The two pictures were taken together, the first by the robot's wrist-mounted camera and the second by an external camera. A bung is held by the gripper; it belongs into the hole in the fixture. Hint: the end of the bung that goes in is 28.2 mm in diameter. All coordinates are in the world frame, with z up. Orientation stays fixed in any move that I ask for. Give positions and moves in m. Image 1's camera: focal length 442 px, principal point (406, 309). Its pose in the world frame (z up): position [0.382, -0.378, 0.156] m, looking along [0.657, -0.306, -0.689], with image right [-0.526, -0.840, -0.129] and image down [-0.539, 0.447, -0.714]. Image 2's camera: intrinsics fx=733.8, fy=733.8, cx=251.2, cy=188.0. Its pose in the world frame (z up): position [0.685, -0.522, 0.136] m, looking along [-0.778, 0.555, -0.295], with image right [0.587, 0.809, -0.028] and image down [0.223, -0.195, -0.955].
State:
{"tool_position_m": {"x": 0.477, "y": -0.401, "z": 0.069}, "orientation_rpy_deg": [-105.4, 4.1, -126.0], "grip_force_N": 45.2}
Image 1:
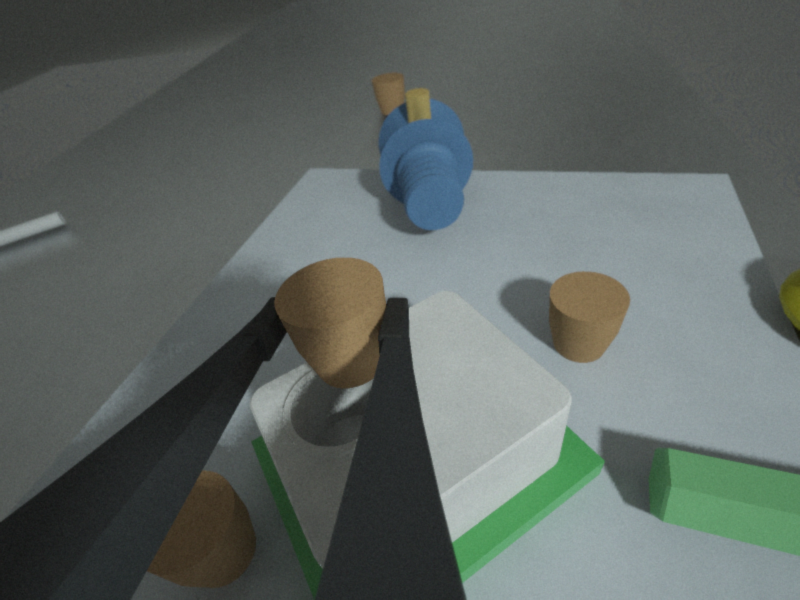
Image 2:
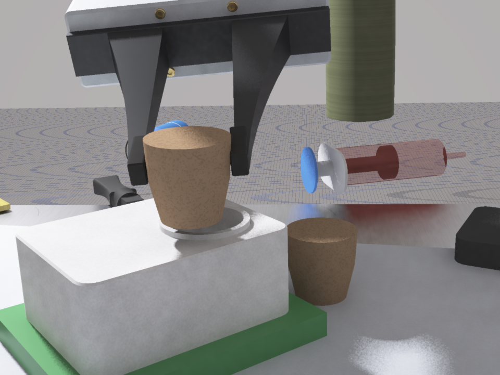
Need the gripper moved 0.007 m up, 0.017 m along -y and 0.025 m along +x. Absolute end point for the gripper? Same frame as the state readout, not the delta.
{"x": 0.502, "y": -0.418, "z": 0.076}

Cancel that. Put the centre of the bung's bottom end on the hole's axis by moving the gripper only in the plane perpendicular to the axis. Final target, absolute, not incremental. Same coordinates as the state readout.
{"x": 0.469, "y": -0.391, "z": 0.069}
